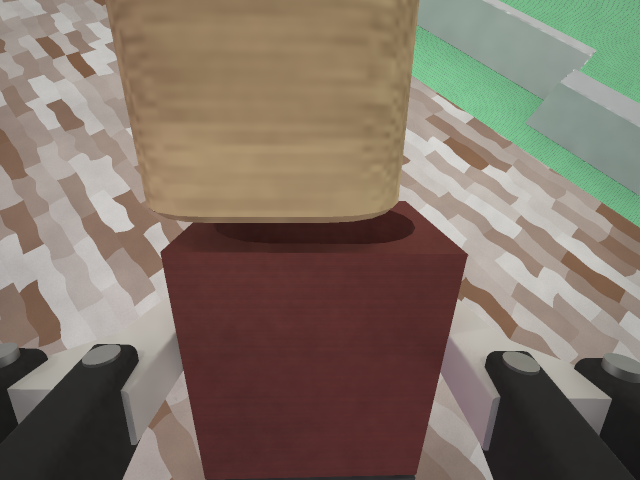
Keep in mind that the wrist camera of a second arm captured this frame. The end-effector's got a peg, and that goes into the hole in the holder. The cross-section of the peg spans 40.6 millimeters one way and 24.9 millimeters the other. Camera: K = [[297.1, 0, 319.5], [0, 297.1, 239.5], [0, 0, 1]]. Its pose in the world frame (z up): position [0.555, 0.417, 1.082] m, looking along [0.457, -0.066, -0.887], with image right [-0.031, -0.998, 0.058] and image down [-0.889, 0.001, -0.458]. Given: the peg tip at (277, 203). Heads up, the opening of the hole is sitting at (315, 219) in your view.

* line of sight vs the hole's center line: 72°
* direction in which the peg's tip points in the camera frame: [-0.01, 0.93, 0.36]

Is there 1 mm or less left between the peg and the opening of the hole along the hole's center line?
no
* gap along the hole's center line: 6.3 mm
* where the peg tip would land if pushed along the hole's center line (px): (278, 237)

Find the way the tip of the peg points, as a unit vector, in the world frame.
[-0.67, -0.01, -0.75]

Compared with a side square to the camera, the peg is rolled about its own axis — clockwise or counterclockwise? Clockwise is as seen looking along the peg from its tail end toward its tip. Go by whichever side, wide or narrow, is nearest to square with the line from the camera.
clockwise

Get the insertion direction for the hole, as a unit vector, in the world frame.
[-0.65, 0.00, -0.76]

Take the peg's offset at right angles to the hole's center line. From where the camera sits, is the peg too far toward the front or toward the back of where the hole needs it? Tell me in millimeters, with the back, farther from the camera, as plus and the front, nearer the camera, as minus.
-9.8 mm

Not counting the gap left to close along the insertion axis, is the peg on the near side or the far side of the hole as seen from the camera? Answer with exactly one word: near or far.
near

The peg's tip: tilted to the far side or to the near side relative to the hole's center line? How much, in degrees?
1° to the near side

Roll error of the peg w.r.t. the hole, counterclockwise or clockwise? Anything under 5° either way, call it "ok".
ok
